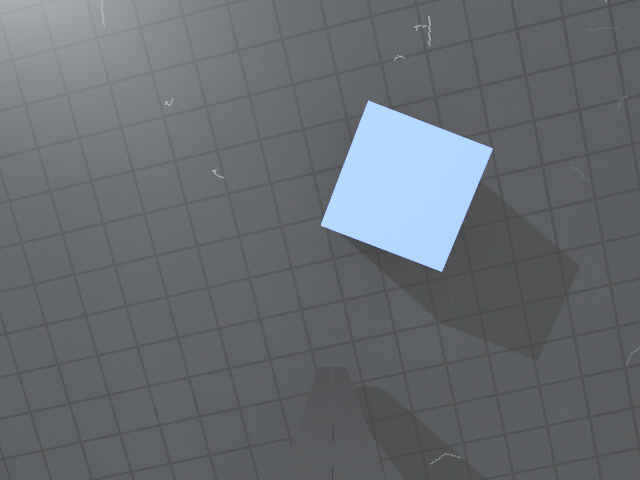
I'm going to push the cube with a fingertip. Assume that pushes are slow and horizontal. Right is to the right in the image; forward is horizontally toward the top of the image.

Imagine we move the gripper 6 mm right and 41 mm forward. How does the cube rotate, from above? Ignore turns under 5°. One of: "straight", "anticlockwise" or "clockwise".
clockwise
